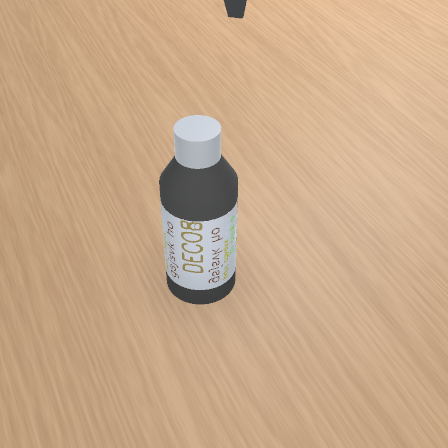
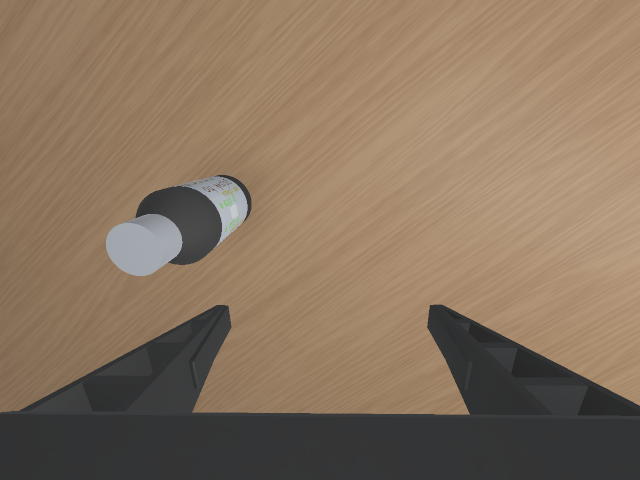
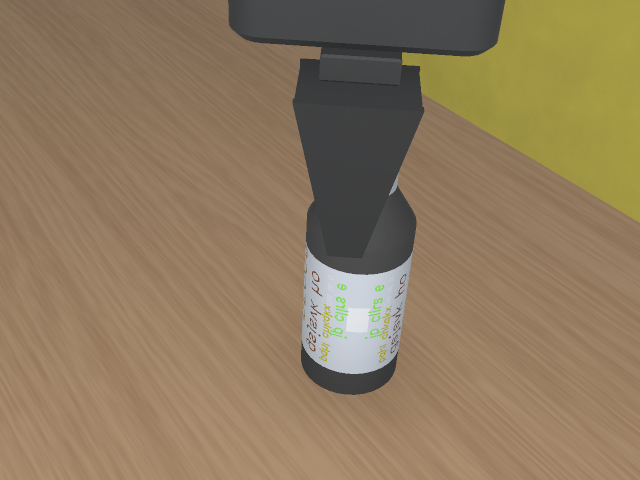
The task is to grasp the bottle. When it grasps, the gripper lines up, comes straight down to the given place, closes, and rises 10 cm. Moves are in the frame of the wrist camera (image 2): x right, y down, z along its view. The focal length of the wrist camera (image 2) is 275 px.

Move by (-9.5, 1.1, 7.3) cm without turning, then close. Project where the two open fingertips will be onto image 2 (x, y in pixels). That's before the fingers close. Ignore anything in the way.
(114, 300) and (223, 300)

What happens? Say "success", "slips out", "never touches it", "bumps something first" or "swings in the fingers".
never touches it

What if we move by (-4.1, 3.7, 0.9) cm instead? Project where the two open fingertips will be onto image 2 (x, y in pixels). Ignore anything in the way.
(131, 406) and (309, 408)

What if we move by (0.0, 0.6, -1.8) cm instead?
(209, 355) and (454, 356)
